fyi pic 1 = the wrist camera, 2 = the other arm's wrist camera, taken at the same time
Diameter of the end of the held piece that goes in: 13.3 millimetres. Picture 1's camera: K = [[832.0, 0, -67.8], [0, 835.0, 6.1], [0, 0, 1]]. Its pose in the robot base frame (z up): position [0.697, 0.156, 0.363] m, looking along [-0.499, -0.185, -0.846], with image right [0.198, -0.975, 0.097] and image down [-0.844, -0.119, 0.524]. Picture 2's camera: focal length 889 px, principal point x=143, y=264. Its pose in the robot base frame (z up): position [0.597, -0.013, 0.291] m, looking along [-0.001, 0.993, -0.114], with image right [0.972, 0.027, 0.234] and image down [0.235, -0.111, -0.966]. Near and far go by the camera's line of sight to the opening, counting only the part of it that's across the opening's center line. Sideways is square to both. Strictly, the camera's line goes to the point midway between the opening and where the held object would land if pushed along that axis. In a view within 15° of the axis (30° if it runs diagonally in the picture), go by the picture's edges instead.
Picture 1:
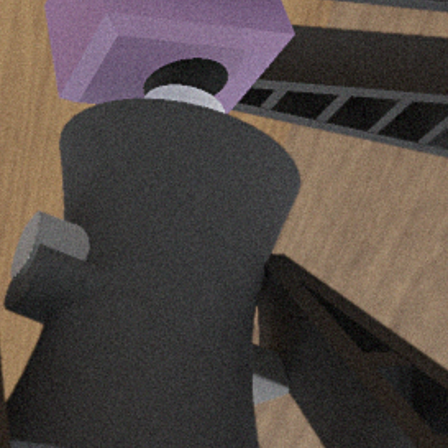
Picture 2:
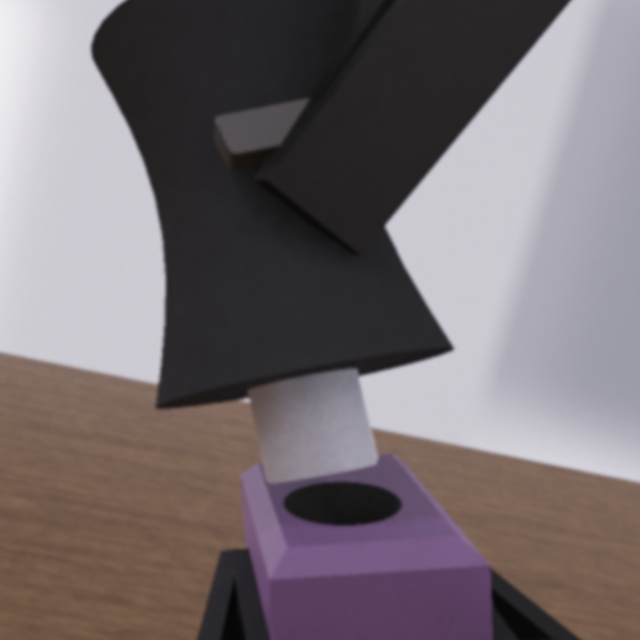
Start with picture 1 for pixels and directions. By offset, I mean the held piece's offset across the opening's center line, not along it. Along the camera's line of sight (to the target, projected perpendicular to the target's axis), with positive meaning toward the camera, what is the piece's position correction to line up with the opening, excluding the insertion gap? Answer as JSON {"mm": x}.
{"mm": 1.5}
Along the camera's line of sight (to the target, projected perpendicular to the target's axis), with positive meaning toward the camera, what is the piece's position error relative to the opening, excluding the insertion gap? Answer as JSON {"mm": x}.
{"mm": -1.5}
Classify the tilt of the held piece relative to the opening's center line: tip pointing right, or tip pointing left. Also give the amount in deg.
19° right
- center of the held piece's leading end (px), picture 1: x=183, y=108
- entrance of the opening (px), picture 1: x=185, y=83
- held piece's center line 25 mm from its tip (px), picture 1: x=160, y=250
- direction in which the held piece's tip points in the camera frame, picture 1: [0.31, -0.75, 0.59]
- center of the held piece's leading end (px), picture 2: x=322, y=473
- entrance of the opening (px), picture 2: x=341, y=502
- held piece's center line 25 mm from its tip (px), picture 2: x=277, y=269
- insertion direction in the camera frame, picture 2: [0.07, 0.99, 0.11]
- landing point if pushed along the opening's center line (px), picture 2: x=323, y=502
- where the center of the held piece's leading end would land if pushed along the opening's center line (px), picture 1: x=178, y=90
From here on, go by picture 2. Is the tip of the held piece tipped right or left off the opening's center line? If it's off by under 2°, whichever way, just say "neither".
right
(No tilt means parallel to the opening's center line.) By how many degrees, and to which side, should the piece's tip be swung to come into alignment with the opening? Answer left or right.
10 degrees, left
